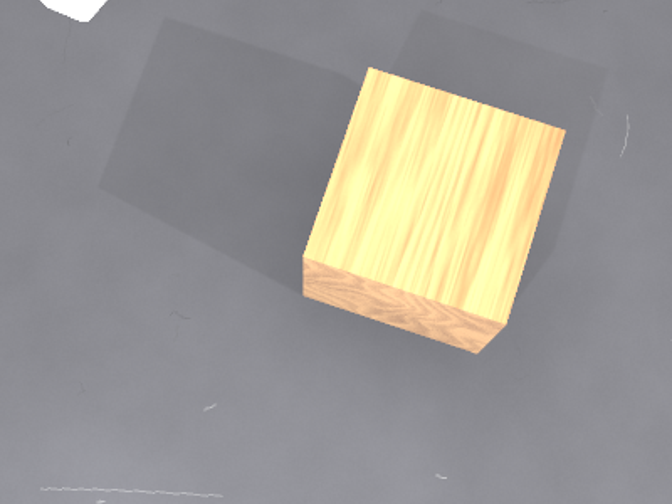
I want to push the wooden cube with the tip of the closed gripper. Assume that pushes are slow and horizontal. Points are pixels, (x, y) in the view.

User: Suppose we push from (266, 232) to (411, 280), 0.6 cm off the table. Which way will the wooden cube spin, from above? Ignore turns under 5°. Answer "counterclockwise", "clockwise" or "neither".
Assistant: counterclockwise
